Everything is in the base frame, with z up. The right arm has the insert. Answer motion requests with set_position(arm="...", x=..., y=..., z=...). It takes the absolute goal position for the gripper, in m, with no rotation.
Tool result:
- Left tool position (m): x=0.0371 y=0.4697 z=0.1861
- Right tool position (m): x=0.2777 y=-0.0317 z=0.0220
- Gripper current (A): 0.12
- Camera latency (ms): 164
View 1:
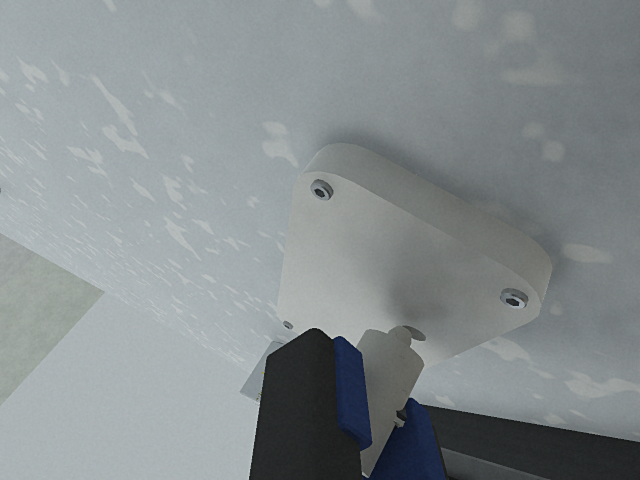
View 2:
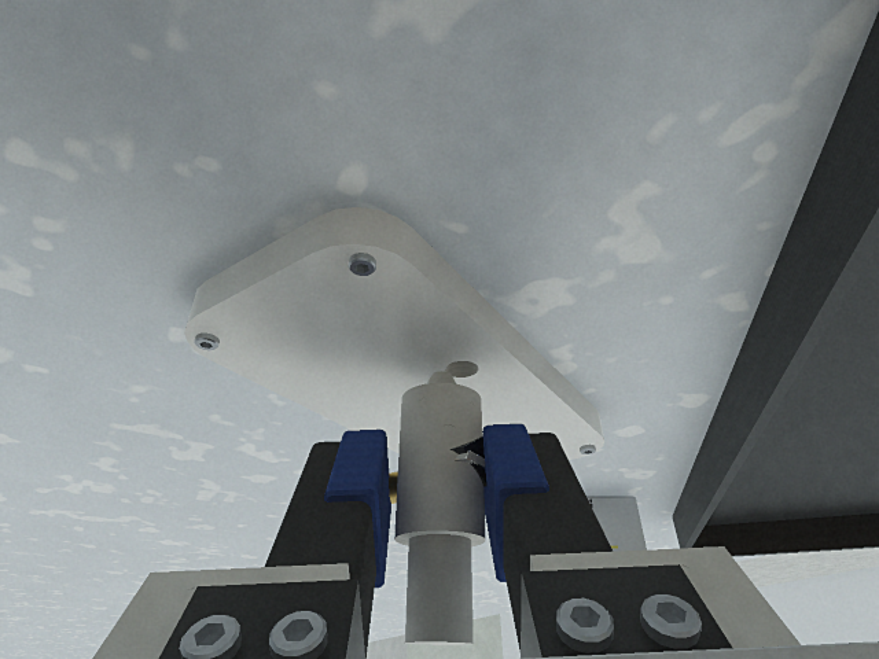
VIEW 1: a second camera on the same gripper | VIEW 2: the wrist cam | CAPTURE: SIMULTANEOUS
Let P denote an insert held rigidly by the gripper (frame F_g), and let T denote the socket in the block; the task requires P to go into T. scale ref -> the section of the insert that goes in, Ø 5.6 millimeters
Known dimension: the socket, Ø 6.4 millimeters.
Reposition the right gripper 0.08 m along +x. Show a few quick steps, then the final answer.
Now at x=0.2777 y=-0.0317 z=0.0220
Move by x=0.0800 y=0.0000 z=0.0000
x: 0.2777 + 0.0800 = 0.3577
y: -0.0317 + 0.0000 = -0.0317
z: 0.0220 + 0.0000 = 0.0220
Final answer: set_position(arm="right", x=0.3577, y=-0.0317, z=0.0220)
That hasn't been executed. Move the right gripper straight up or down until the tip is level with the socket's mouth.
set_position(arm="right", x=0.2777, y=-0.0317, z=0.0202)
